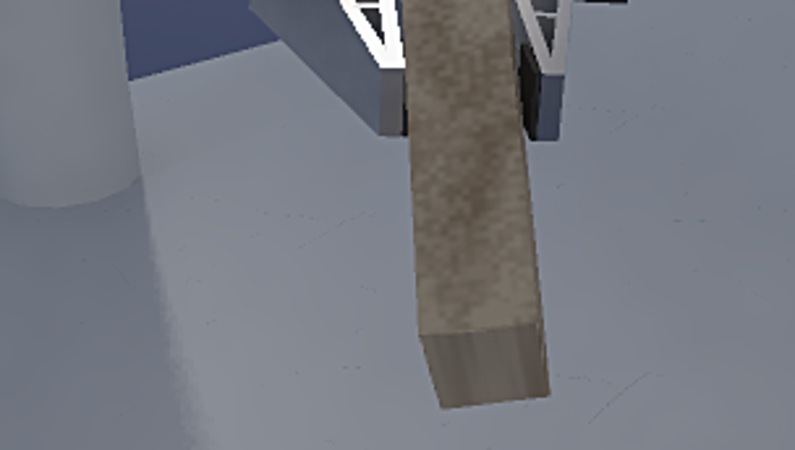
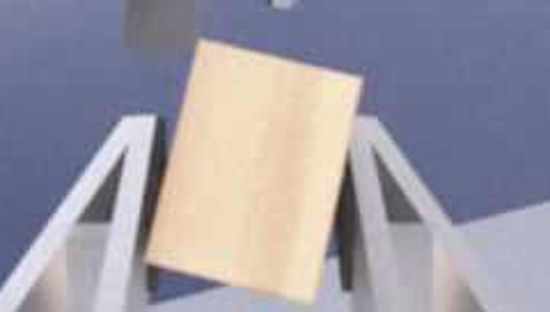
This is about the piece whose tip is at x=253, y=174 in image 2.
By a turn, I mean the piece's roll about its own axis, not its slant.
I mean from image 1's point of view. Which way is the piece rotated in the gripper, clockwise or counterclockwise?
counterclockwise
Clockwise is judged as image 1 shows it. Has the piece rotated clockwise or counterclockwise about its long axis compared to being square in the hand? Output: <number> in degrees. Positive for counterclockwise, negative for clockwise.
14
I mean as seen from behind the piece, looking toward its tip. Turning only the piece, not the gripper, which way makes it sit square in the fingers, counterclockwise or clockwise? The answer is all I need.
counterclockwise
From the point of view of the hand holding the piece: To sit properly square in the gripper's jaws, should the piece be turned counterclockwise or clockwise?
counterclockwise
